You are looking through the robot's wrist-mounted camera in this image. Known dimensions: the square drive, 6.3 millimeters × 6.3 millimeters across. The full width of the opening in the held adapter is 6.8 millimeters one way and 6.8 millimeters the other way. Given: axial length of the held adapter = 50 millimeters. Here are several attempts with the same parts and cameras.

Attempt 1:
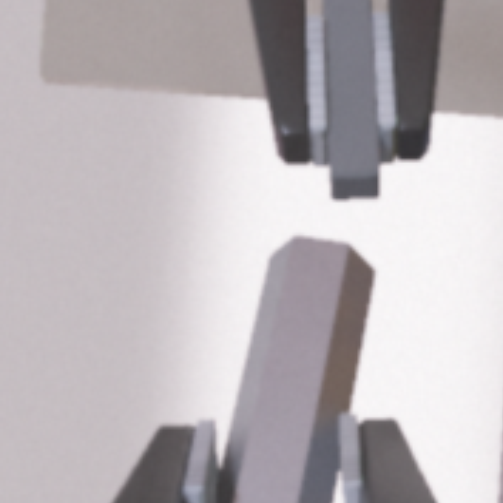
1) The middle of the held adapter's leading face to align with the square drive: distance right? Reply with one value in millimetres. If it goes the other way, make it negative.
4
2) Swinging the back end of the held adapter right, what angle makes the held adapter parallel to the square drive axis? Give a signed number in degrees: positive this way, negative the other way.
12
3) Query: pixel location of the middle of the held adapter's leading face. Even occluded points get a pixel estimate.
(323,261)
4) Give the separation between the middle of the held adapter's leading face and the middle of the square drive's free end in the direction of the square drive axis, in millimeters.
8

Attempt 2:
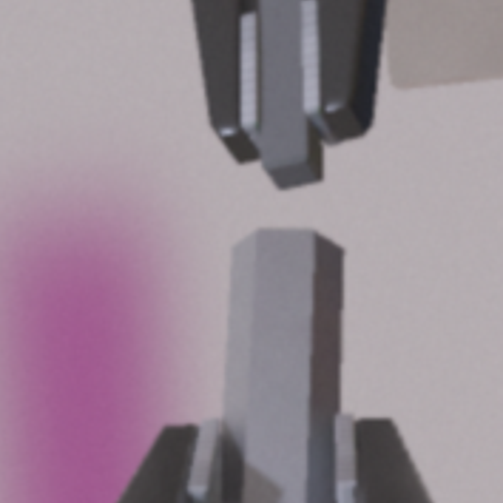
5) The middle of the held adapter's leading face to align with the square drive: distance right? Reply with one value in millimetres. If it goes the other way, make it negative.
1
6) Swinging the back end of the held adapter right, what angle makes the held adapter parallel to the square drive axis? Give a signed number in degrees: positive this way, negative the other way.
3
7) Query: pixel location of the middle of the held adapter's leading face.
(288,245)
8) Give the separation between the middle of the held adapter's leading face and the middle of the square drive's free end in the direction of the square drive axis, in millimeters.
12

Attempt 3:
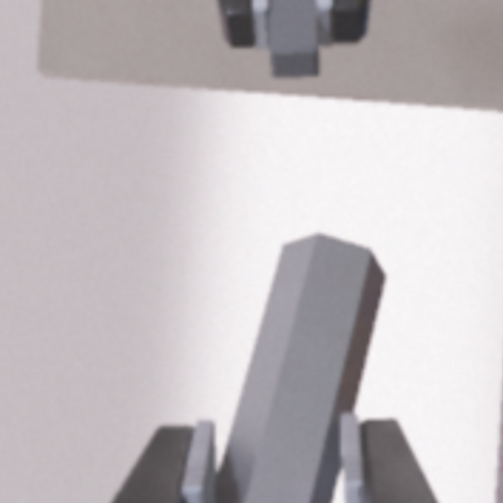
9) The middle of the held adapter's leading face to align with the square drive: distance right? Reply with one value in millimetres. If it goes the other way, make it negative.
-4
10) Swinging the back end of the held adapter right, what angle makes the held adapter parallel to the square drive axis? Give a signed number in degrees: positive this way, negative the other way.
15
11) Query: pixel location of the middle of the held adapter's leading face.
(335,257)
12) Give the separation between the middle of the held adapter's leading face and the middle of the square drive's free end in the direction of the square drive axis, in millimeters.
30

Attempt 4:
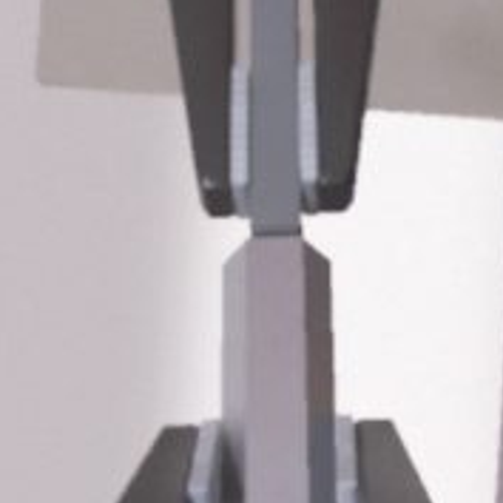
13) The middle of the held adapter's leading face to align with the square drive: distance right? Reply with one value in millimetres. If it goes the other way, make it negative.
0
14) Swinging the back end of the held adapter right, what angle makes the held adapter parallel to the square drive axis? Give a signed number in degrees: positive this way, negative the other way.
0
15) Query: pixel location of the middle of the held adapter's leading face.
(277,260)
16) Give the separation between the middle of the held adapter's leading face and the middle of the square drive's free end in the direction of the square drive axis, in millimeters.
2

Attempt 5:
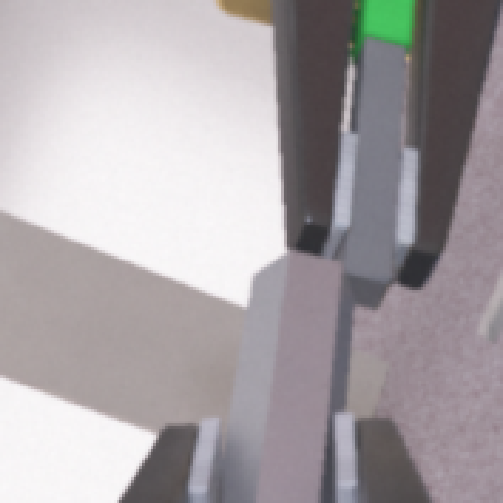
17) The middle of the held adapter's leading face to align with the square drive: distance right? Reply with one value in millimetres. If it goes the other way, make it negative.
7
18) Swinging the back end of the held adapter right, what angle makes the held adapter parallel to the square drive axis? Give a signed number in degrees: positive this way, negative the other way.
0
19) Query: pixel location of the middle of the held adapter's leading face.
(304,285)
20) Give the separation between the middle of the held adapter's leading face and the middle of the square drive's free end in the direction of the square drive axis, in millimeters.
1

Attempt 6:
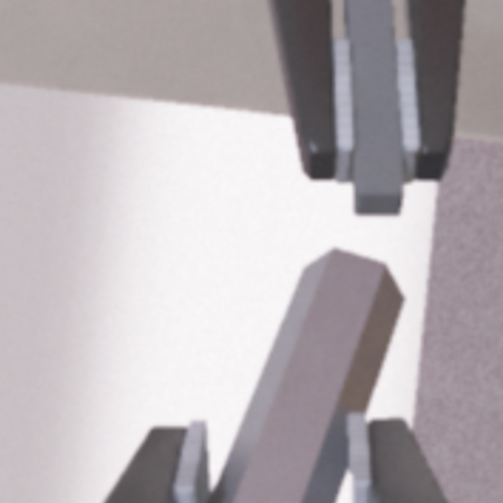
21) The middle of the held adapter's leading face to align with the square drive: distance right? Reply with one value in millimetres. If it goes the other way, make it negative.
3
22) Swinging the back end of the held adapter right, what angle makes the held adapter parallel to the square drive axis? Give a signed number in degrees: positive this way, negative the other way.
18
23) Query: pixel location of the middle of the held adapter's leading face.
(355,281)
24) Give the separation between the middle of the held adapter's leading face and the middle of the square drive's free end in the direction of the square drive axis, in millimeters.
12

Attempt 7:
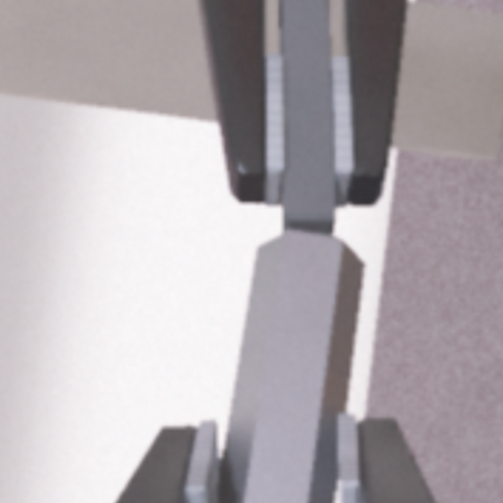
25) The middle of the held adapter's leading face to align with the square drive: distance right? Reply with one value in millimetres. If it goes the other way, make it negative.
0
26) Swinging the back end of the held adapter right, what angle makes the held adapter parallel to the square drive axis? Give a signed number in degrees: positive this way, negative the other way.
9
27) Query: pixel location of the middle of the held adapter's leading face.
(311,252)
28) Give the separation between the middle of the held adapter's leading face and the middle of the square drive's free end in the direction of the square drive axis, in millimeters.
4

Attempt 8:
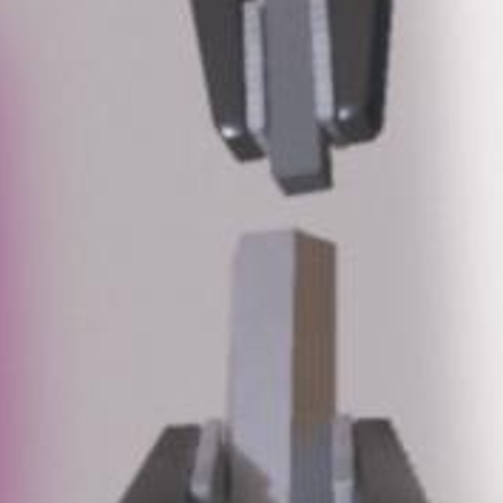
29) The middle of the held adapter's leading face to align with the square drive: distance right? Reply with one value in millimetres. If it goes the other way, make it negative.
3
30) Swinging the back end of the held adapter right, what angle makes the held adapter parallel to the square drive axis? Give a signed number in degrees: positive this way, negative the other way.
4
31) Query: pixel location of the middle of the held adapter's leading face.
(284,249)
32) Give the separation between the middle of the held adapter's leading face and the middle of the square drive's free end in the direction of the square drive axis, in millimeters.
7
